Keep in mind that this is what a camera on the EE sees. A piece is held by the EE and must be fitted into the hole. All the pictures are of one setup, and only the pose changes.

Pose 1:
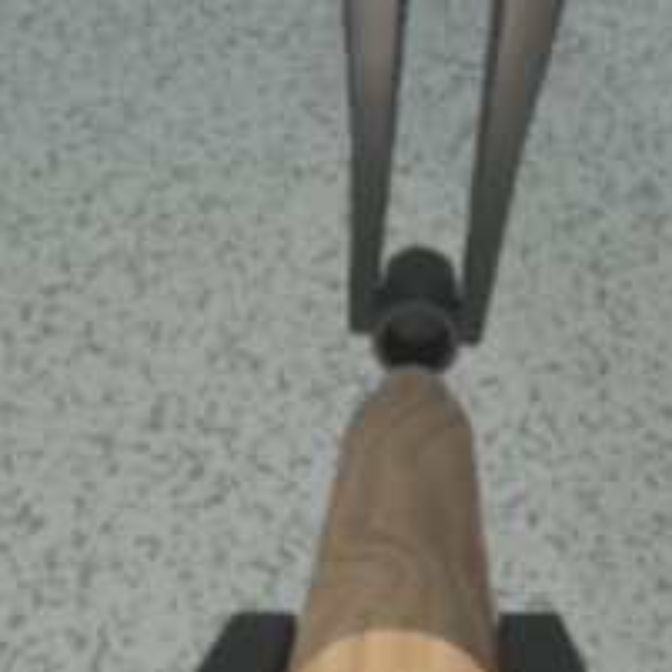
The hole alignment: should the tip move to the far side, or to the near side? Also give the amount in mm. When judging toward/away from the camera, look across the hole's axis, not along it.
7.1 mm to the far side

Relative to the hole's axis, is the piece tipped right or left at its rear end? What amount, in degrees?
0°

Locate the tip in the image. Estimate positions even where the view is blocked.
(411, 403)

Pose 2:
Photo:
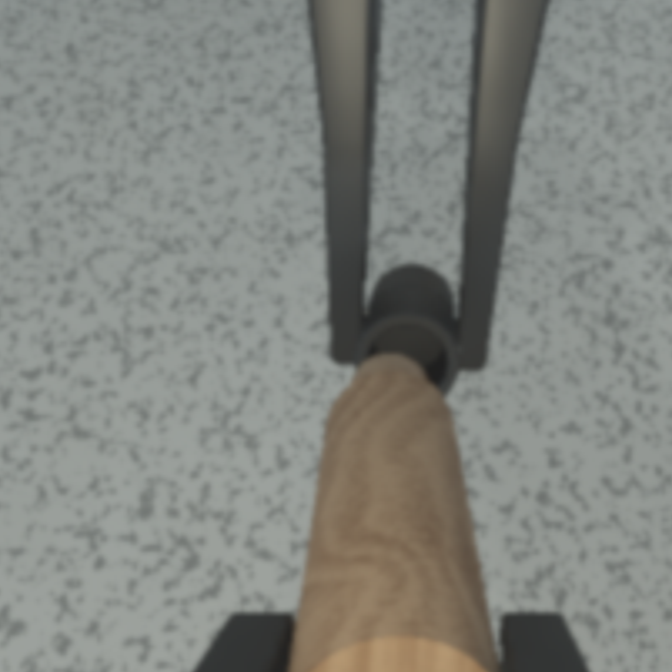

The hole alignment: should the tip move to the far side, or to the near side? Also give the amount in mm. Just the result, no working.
0.6 mm to the near side

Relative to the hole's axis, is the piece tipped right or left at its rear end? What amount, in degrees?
3° right

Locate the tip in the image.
(389, 390)

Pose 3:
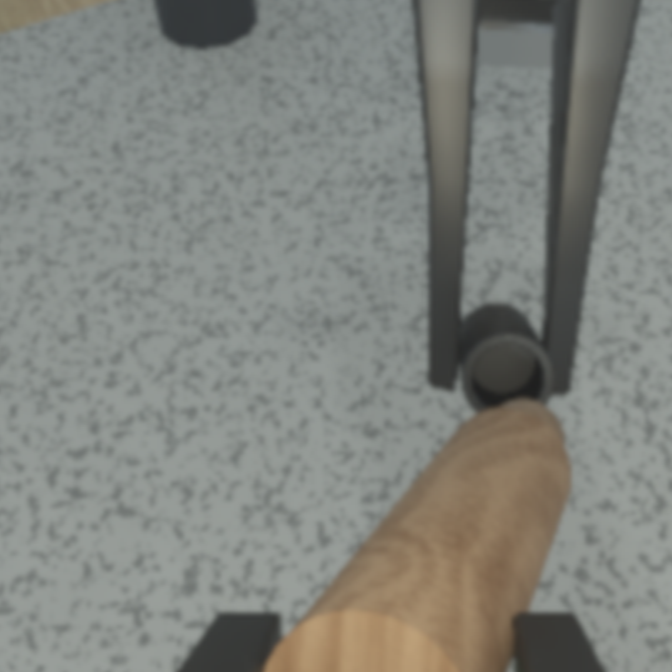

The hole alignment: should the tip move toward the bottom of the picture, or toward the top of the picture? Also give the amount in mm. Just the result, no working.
1.8 mm up

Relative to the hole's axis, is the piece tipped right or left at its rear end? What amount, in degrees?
15° left

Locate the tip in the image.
(526, 438)

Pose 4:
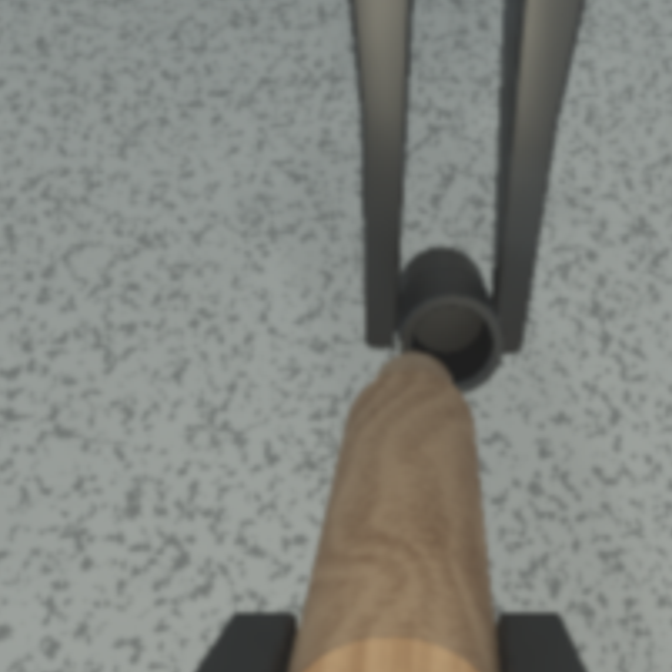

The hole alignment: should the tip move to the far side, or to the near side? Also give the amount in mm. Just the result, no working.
3.1 mm to the near side

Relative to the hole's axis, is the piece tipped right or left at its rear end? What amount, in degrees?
3° left

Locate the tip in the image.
(412, 389)

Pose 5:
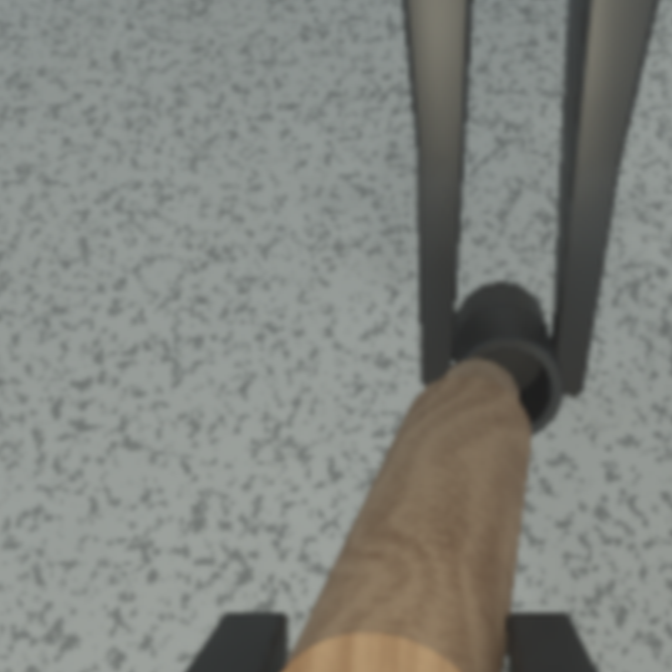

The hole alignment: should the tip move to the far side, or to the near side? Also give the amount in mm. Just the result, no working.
0.8 mm to the far side

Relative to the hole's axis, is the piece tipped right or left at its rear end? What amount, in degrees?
7° left

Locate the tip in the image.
(478, 396)

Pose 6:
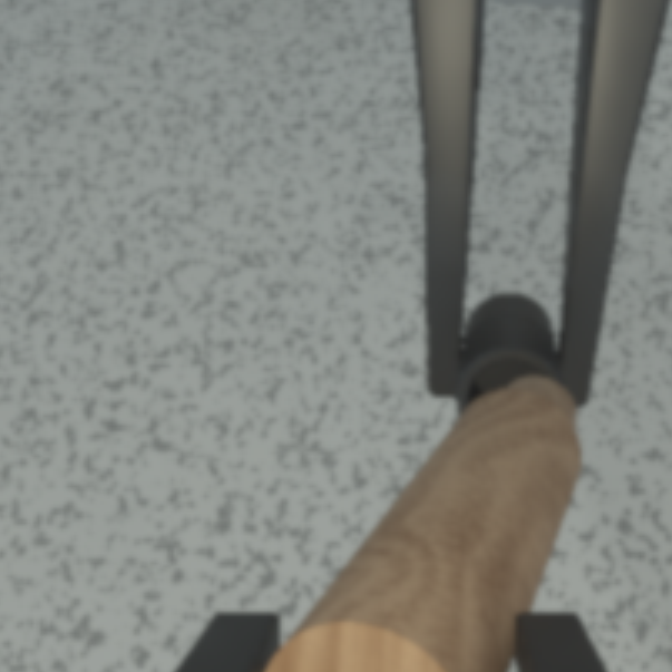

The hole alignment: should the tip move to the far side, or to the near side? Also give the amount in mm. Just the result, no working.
0.0 mm

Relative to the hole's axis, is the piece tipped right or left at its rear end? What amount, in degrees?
12° left

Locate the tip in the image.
(537, 414)

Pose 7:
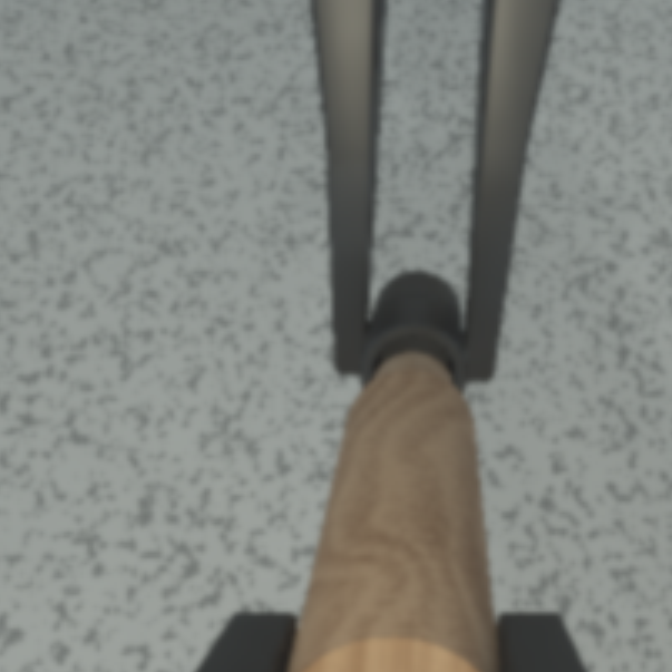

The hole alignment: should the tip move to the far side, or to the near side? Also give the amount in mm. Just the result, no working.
0.0 mm

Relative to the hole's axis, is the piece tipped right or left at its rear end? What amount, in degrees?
0°

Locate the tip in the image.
(412, 389)

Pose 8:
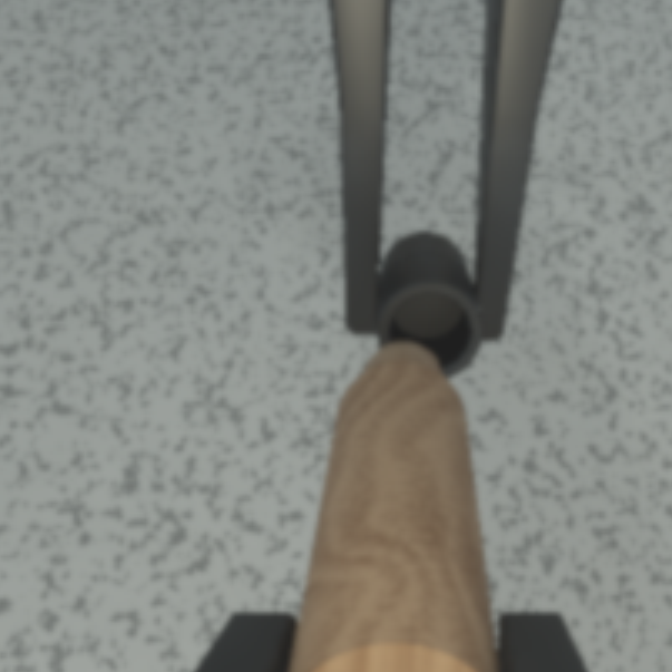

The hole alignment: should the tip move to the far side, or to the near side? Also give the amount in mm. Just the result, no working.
3.8 mm to the near side

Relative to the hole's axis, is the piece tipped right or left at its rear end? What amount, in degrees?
1° left

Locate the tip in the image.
(402, 378)
